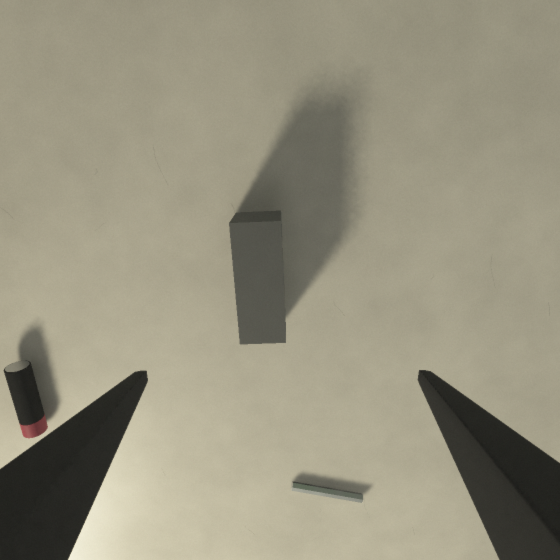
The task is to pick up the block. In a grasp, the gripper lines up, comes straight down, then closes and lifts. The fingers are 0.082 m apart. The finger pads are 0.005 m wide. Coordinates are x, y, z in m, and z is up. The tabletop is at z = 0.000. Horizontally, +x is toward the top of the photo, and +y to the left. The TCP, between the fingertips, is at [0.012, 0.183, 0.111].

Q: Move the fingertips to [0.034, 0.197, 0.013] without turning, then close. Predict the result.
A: It's held firmly, and lifts cleanly.

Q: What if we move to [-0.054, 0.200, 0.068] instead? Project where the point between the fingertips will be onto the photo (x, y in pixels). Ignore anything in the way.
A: [245, 442]

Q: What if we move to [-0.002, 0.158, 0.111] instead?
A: [360, 414]
